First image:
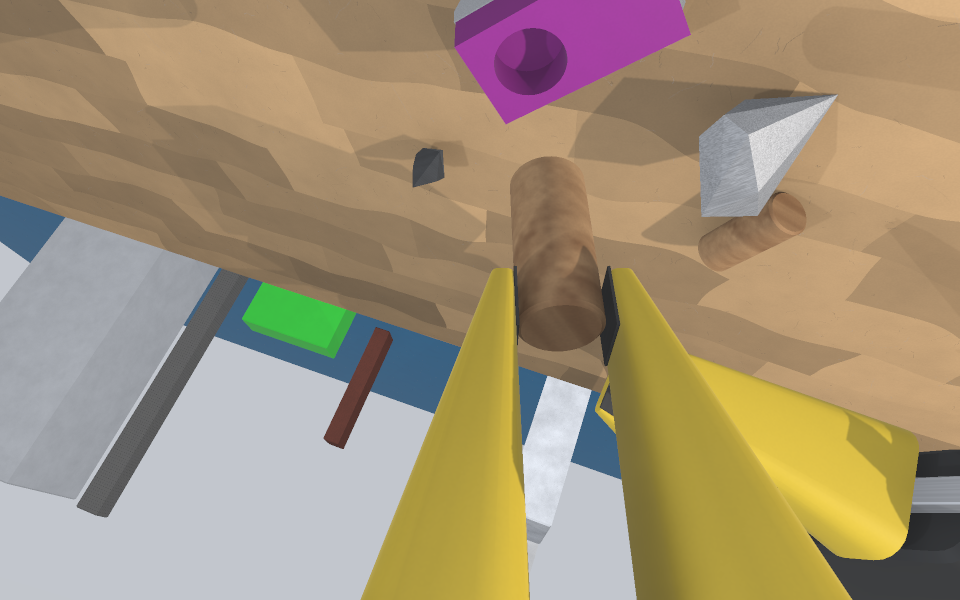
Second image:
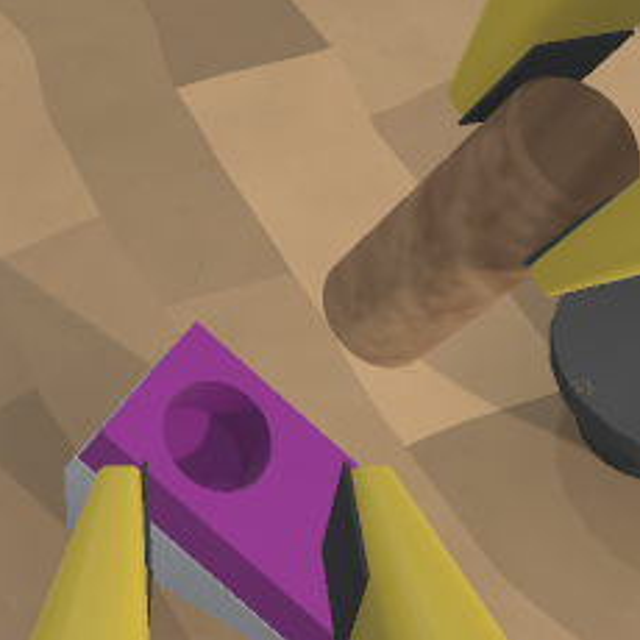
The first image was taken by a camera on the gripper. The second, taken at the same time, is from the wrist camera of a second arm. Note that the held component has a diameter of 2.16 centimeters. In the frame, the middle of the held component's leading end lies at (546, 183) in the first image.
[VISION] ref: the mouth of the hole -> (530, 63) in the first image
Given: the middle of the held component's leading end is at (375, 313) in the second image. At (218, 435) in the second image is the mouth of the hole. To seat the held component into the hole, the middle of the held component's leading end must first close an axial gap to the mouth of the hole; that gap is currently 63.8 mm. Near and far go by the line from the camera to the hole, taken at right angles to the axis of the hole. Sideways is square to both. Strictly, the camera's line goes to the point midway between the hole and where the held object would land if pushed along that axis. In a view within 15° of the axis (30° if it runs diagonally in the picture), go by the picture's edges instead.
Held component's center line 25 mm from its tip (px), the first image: (553, 246)
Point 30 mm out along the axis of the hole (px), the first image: (535, 114)
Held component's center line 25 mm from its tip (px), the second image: (461, 240)
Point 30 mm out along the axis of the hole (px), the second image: (280, 382)
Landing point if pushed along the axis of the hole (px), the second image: (222, 441)
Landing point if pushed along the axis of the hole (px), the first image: (534, 61)
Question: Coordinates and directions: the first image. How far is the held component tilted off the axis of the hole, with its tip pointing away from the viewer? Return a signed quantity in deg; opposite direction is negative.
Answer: 0
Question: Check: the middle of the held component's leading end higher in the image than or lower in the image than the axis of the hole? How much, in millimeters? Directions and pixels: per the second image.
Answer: Lower, 1.6 mm
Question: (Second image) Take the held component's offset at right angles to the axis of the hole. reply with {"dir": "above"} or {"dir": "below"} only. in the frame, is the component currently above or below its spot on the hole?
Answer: {"dir": "below"}
